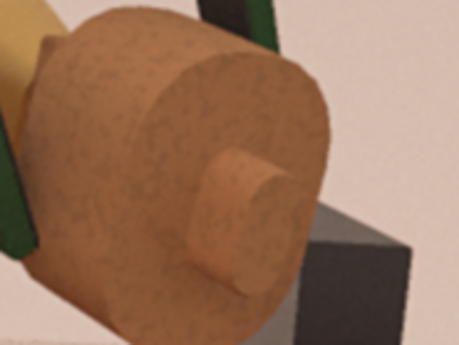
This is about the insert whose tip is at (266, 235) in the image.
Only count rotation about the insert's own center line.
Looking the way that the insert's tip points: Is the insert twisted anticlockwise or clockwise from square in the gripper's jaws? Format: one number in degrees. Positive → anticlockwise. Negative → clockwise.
32
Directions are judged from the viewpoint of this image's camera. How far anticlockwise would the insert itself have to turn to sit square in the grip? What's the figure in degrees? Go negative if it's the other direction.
32
